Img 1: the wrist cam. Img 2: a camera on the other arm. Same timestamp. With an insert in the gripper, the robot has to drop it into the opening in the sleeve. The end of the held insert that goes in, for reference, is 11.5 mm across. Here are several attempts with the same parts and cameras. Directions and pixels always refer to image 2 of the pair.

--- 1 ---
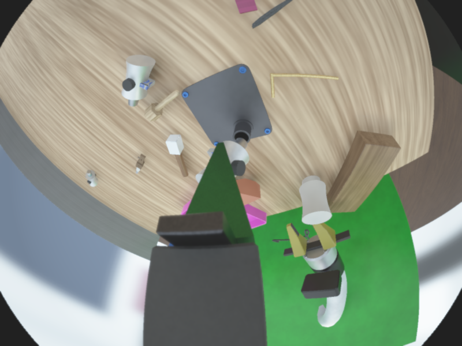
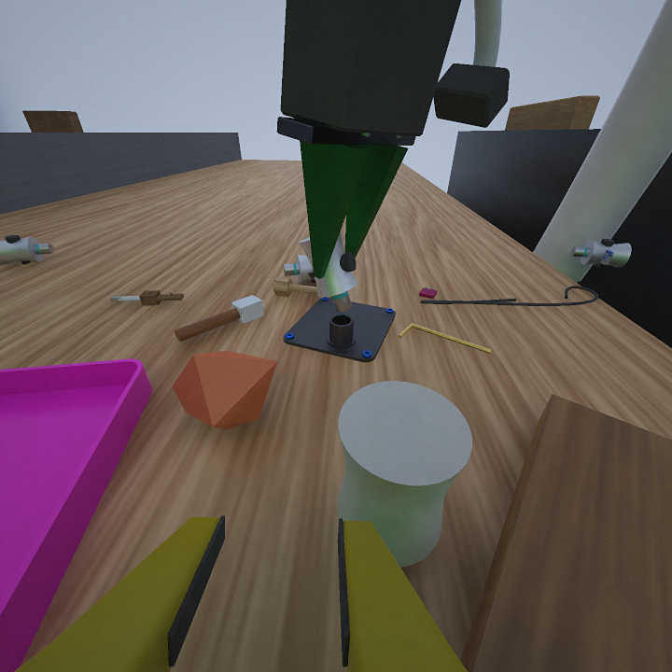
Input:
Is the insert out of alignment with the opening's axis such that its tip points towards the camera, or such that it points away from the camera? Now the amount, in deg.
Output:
10 degrees towards

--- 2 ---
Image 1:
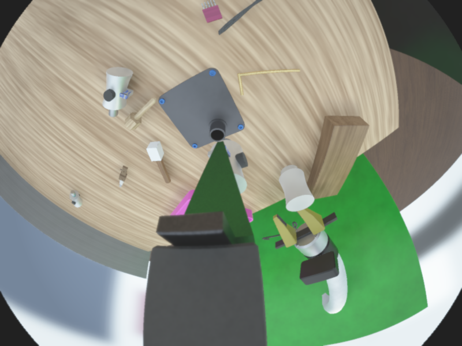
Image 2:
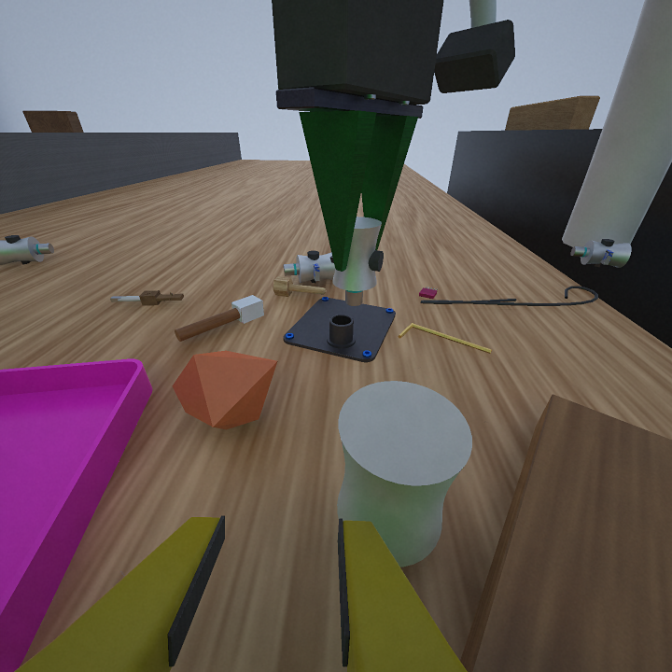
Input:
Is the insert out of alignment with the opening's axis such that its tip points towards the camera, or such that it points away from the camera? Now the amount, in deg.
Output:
0 degrees

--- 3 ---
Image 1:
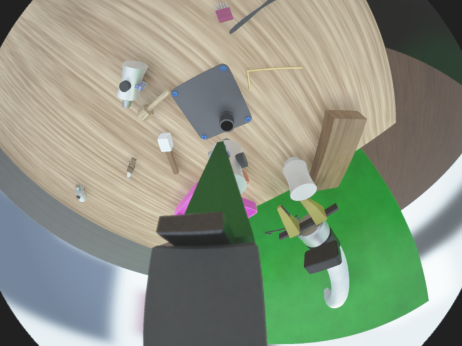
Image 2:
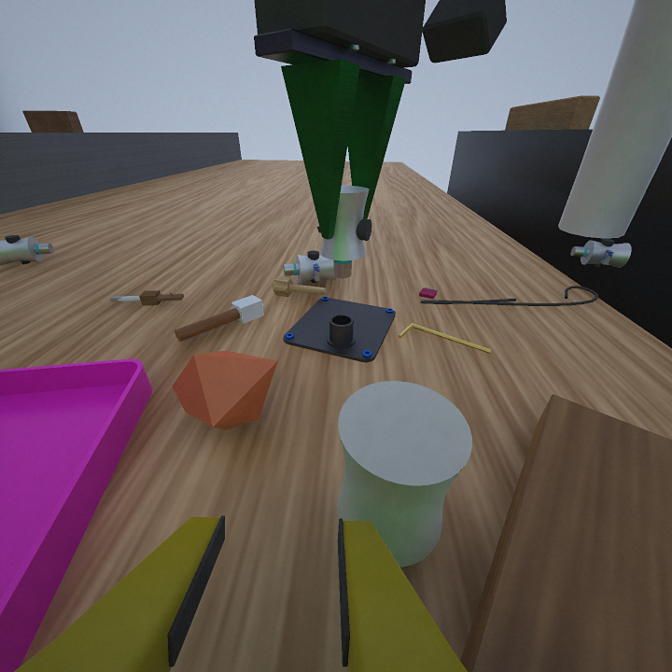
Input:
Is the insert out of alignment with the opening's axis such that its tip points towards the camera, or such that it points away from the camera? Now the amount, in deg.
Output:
0 degrees
